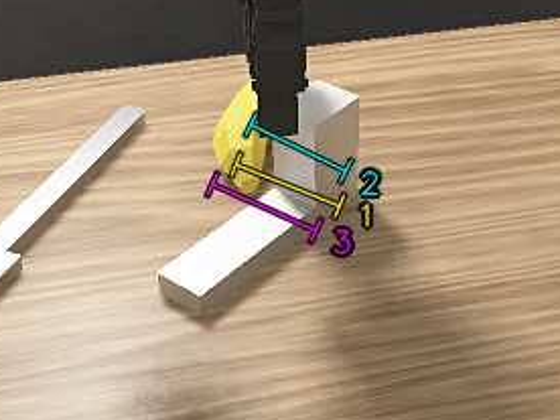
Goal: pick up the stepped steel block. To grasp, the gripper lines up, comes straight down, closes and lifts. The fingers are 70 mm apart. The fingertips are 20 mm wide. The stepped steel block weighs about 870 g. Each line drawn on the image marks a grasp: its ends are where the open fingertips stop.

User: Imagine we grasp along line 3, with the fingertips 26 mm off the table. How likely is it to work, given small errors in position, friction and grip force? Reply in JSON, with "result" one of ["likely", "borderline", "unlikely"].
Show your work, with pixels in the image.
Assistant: Open fingertips: (212, 184) and (315, 230)
Way in: clear.
Between the pads: nothing. They close 13 mm short of it.
Answer: {"result": "unlikely"}
